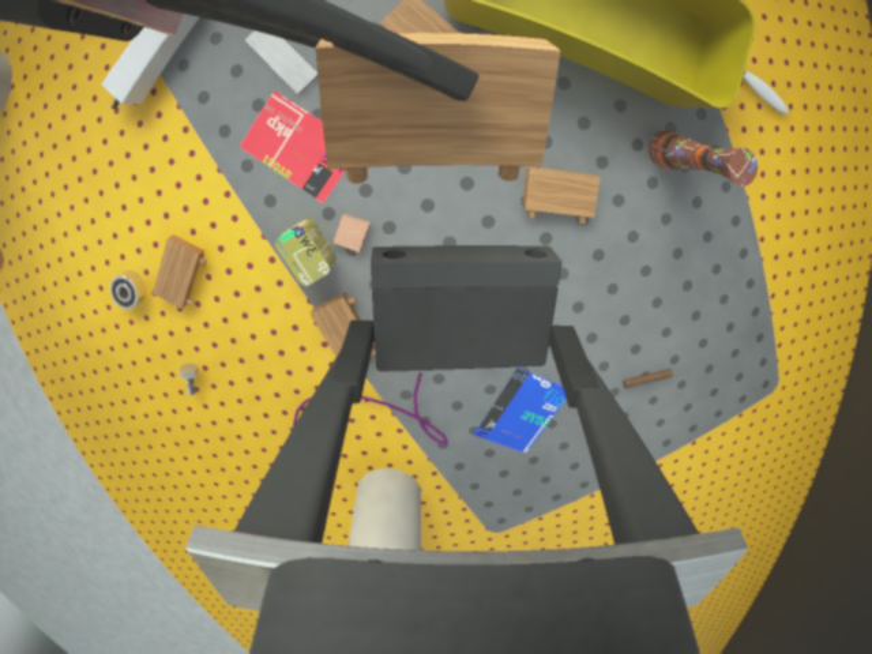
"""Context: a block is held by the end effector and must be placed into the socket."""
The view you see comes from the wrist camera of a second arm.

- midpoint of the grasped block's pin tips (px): (433, 177)
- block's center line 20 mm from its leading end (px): (436, 113)
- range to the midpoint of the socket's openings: 14.1 cm
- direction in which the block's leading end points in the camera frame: [-0.03, 0.68, 0.73]
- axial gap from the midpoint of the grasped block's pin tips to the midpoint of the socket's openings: 23.1 mm
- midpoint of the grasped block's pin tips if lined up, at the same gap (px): (469, 179)
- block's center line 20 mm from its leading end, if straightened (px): (435, 108)
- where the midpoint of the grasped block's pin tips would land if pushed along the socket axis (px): (432, 251)

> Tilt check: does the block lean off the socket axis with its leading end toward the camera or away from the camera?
away

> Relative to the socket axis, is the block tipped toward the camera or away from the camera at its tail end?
toward

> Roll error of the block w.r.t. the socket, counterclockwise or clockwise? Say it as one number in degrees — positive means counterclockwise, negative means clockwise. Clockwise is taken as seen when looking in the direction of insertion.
1

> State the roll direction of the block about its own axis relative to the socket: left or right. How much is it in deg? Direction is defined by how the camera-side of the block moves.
right, 1°

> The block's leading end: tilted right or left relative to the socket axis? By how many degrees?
left, 1°

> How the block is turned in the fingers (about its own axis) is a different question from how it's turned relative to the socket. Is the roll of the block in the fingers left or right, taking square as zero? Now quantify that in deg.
left, 10°
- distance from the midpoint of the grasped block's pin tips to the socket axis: 10.4 mm
